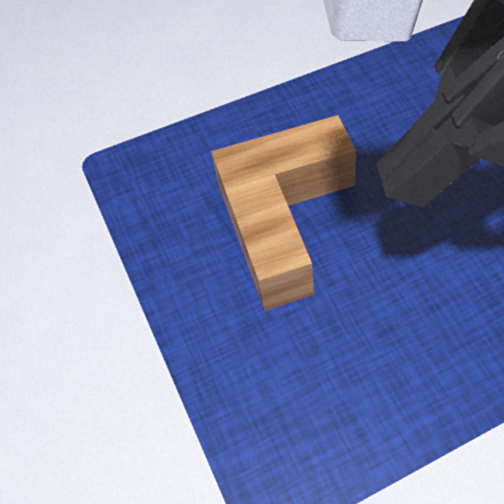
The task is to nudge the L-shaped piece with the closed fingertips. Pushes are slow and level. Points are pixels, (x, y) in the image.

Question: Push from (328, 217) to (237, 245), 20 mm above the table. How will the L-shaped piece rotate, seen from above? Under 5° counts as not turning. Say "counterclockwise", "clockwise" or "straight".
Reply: clockwise

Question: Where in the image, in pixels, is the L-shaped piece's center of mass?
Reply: (278, 200)

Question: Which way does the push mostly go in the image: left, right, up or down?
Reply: left
